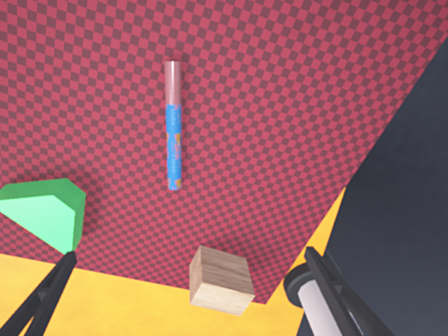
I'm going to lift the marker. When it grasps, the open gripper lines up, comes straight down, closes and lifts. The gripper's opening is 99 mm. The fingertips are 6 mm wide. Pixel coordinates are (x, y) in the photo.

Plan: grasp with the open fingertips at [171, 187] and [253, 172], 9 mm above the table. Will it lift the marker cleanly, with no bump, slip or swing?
No.
